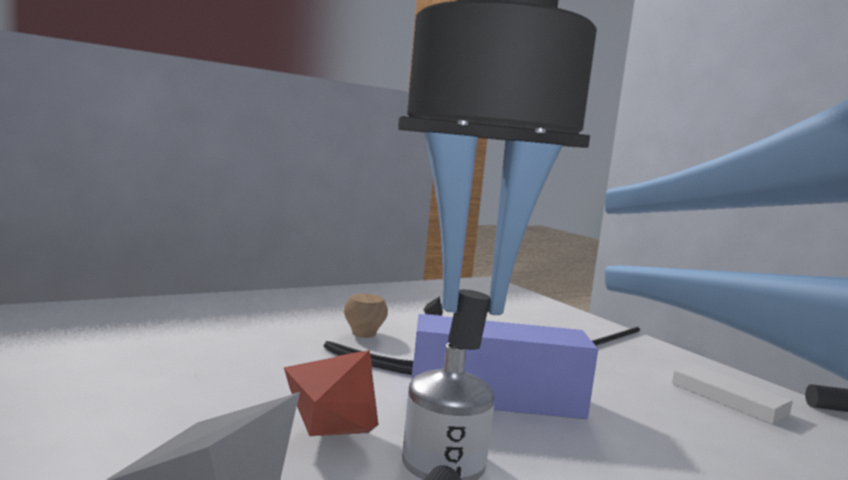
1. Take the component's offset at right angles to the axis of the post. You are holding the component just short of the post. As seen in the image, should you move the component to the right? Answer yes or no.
No
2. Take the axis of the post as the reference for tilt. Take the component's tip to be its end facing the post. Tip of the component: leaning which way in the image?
Left
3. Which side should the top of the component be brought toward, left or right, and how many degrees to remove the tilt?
Left, 5.6°
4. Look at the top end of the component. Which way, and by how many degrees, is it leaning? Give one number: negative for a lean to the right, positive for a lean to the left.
-5.6°
